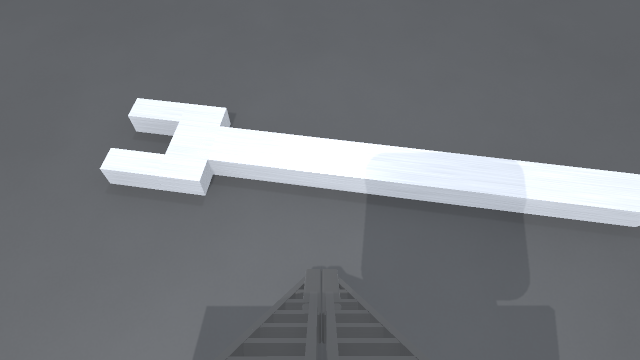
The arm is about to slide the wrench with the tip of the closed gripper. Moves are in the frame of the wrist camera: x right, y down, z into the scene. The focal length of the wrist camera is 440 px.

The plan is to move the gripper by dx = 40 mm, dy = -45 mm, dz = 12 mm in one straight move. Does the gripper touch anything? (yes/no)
no
